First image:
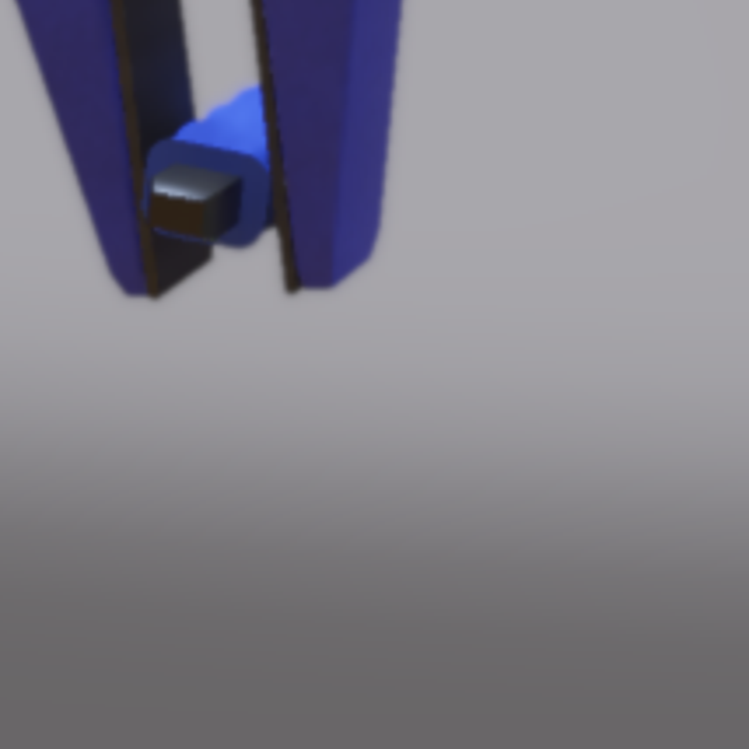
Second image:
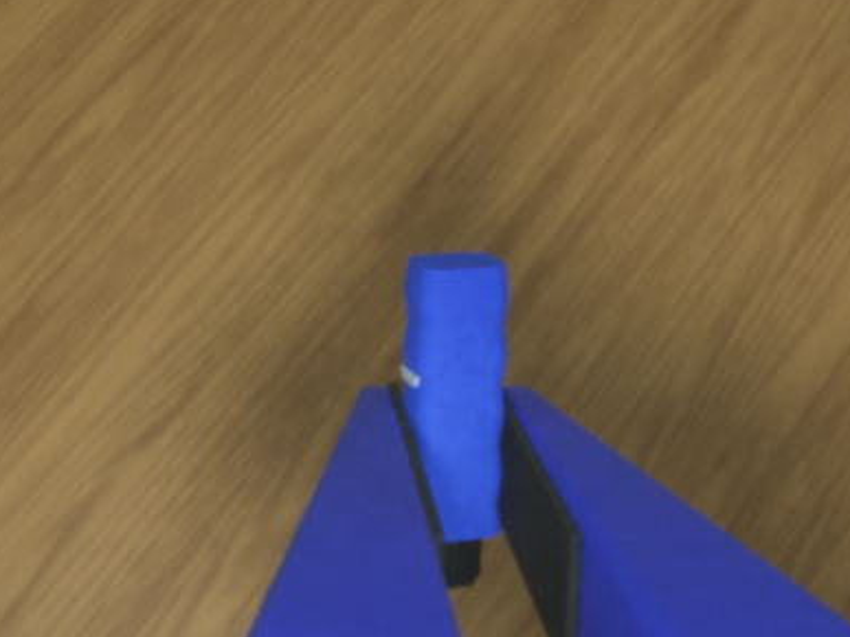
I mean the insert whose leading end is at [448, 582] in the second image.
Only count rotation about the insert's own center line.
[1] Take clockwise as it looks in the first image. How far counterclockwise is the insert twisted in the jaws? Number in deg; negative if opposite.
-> -14
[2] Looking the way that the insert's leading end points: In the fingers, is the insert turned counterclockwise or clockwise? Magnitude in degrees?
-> 14° counterclockwise
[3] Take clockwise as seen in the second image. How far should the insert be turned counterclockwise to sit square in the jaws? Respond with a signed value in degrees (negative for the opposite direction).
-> -14
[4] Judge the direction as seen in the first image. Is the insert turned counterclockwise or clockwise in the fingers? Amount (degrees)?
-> 14° clockwise
